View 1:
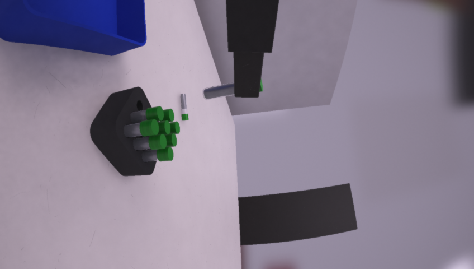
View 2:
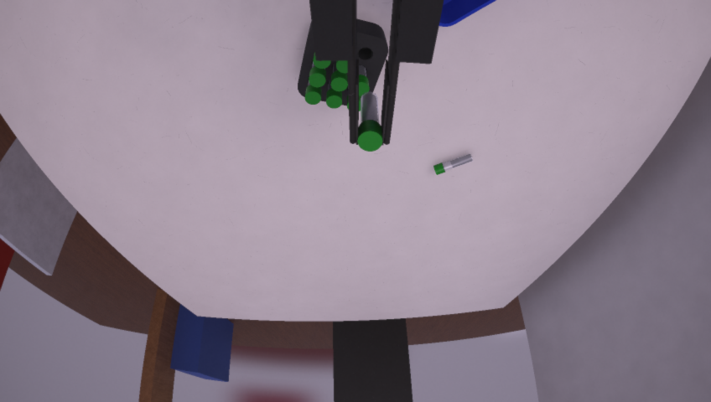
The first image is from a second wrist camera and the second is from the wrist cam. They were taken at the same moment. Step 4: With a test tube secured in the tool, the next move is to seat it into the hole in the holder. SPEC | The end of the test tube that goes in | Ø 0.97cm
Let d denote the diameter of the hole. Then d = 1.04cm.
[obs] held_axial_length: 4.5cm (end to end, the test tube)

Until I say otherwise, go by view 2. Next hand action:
Swing the test tube's rear end 2 deg right and 8 deg away from the camera, pivoting on its tip. Shift the test tube 0.9 mm right and 1.7 mm away from the camera. Then slide it straight in.
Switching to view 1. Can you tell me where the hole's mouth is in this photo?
(140, 106)
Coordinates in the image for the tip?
(204, 94)
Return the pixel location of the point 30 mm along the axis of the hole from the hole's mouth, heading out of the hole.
(170, 100)
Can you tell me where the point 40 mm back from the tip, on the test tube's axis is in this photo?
(254, 84)
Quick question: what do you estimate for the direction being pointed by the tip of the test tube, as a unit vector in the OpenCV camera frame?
[-0.96, 0.12, 0.27]
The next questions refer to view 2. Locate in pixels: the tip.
(369, 98)
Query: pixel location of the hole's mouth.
(365, 54)
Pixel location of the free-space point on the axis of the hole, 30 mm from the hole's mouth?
(367, 74)
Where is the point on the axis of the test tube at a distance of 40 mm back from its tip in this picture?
(370, 135)
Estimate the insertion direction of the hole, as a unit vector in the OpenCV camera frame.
[-0.03, -0.80, 0.60]
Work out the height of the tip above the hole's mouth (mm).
60.8 mm
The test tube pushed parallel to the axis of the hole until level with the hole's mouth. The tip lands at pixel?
(363, 52)
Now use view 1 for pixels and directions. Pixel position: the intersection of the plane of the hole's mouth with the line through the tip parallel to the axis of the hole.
(139, 106)
